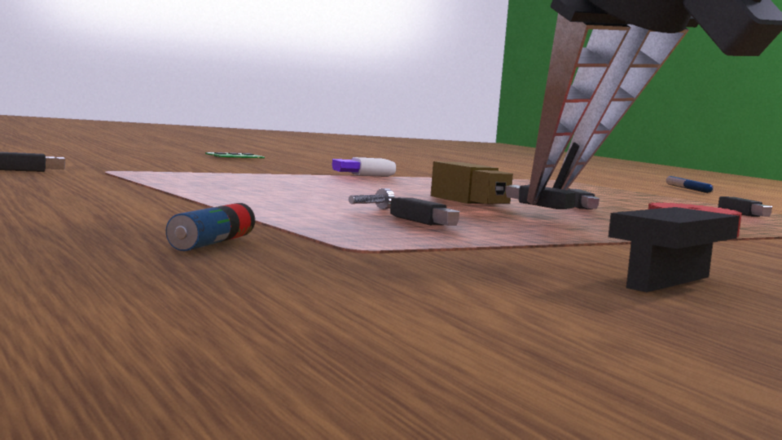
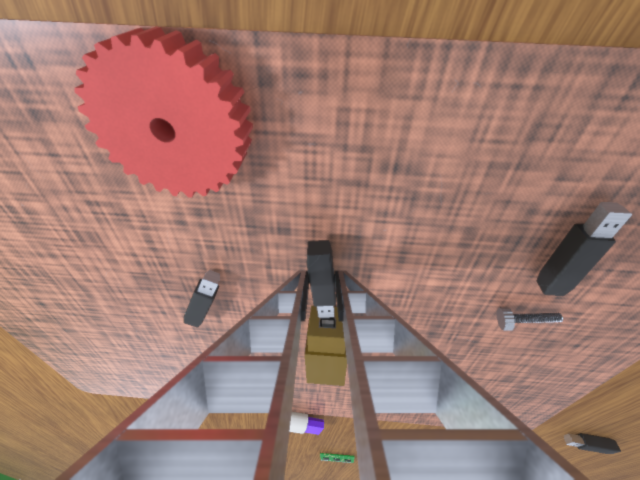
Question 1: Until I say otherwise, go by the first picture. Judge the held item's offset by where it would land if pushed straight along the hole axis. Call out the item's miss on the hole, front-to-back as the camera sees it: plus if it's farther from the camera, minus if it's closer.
+0.9 mm

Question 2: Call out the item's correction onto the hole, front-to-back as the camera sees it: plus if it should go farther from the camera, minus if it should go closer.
-0.9 mm

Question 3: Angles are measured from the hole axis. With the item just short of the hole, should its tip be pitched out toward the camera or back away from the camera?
Back away from the camera

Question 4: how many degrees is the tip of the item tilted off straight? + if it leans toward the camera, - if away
+4.7°

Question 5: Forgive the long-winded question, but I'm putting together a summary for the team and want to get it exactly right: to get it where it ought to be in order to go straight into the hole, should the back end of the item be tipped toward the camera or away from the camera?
Toward
